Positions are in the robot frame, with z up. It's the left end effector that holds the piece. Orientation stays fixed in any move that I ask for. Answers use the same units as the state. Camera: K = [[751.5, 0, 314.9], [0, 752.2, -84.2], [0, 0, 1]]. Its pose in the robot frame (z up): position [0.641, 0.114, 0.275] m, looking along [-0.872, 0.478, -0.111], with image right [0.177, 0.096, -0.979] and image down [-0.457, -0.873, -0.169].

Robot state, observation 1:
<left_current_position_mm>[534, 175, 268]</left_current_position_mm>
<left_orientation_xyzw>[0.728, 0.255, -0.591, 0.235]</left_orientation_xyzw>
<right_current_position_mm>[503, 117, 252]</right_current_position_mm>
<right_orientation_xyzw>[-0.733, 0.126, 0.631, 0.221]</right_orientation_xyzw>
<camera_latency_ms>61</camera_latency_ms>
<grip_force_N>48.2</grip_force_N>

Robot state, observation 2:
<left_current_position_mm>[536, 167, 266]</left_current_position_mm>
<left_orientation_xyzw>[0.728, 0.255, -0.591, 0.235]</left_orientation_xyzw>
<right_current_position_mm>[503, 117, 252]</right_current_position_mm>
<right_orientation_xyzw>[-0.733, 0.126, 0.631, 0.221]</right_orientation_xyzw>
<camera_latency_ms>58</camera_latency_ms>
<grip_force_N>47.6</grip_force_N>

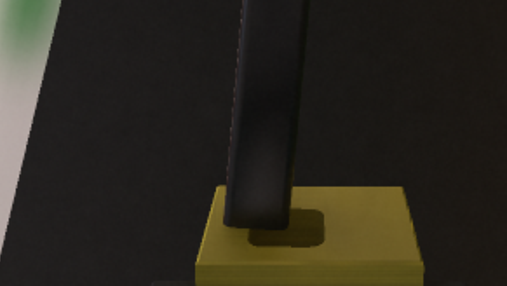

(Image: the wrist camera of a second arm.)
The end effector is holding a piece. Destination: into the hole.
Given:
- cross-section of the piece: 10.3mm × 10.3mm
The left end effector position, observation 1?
[534, 175, 268]
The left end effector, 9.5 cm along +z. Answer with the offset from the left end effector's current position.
[0, 0, 95]
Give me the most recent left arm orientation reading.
[0.728, 0.255, -0.591, 0.235]
